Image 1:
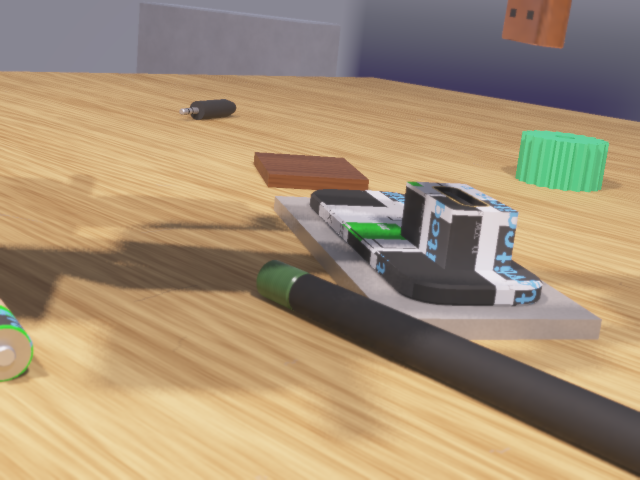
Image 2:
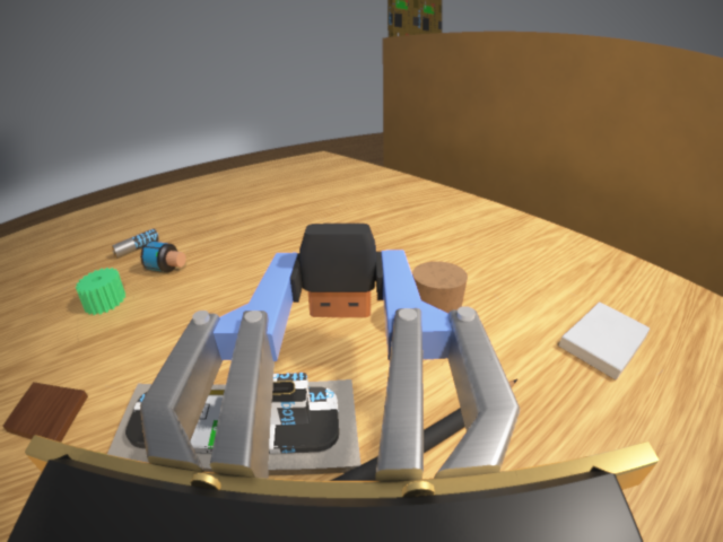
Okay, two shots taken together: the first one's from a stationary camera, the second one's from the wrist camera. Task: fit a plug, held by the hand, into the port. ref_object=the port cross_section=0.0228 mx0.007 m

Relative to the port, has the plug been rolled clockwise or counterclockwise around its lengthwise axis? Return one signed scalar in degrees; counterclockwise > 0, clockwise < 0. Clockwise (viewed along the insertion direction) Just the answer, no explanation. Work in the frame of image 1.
-5
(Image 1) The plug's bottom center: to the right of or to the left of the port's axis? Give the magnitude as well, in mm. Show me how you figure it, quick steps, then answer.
Bottom at [531, 43], port at [459, 196]
Gap along the axis ≈ 40.6 mm
Pushed straight in, it lands at [502, 228]
Its miss has a component of 47.1 px right
Scale that way ≈ 4.23 px/mm
Offset = 47.1 / 4.23 = 11.1 mm
Final answer: Right, 11.1 mm
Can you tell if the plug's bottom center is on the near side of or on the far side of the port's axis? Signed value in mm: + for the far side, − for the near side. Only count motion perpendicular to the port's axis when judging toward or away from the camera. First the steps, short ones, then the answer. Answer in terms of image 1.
Image 1: bottom at [531, 43], port at [459, 196]
Image 2: bottom at [340, 313], port at [268, 388]
Let g be the gap along the axis, d the offset away from image 1's camera, and s the offset to the right in image 1
s ≈ 11.1 mm
In image 1 it looks 33.9 mm out along the axis: 0.98 g + 0.19 d = 33.9
In image 2 it looks 31.2 mm across the axis (right is positive): -0.75 d + 0.66 s = 31.2
Solving: g = 40.8 mm, d = -31.8 mm
Final answer: -31.8
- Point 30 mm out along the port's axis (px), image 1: [475, 78]
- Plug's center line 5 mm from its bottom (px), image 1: [535, 19]
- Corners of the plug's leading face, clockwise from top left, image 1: [498, 37], [525, 41], [566, 49], [536, 45]
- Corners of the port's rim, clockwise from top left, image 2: [244, 383], [294, 381], [293, 392], [242, 394]
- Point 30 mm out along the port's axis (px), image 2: [256, 334]
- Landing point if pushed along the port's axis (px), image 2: [345, 390]
